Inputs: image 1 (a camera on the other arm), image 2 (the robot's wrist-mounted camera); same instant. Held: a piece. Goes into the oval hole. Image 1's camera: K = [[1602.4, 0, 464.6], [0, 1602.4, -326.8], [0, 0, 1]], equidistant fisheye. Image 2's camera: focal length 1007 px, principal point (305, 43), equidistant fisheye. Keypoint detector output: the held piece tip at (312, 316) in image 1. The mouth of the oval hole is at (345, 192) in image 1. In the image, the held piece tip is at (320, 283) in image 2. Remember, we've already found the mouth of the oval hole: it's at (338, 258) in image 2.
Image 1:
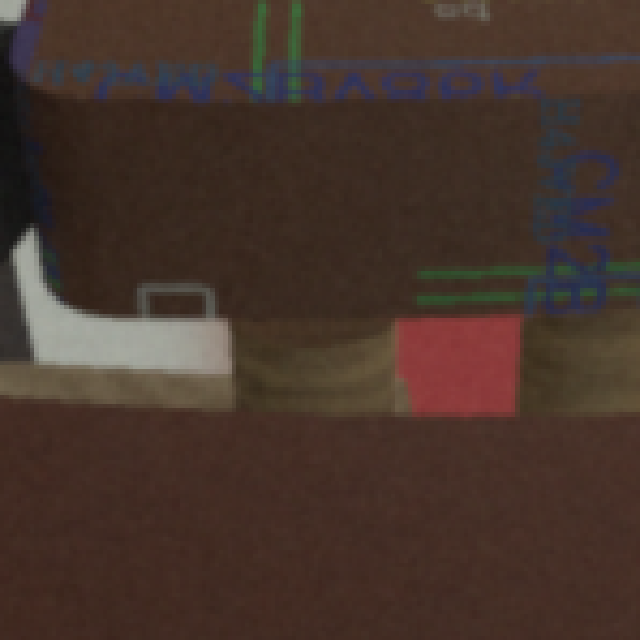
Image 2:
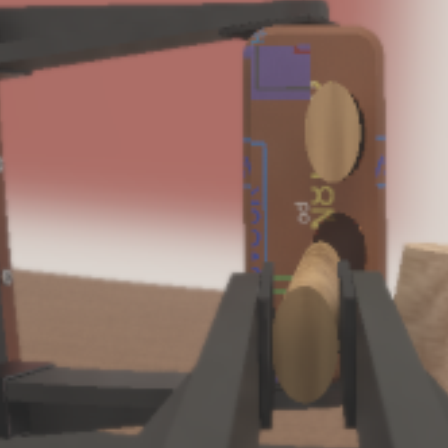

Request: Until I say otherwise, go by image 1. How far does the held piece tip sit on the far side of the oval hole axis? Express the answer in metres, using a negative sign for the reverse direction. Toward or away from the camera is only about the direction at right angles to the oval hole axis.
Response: -0.0034
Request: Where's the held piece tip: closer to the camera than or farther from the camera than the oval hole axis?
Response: Closer
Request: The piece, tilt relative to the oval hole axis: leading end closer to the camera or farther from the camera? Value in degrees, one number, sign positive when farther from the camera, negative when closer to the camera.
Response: 0
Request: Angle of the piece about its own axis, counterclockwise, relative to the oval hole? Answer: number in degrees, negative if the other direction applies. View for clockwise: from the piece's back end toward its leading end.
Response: 0
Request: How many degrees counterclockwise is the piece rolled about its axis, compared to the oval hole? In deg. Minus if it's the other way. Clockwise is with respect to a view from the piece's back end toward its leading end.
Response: 0
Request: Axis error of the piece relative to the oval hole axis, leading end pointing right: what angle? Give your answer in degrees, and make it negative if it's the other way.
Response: 0
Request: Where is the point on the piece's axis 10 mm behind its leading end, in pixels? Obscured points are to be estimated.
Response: (314, 383)
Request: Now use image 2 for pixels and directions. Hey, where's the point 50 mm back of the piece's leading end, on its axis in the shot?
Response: (308, 329)
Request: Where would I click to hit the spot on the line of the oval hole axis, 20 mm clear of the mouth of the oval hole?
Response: (336, 270)
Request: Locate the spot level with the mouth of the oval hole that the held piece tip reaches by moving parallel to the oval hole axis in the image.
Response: (323, 275)
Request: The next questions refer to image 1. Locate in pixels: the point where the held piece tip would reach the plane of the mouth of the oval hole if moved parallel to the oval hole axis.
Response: (309, 214)
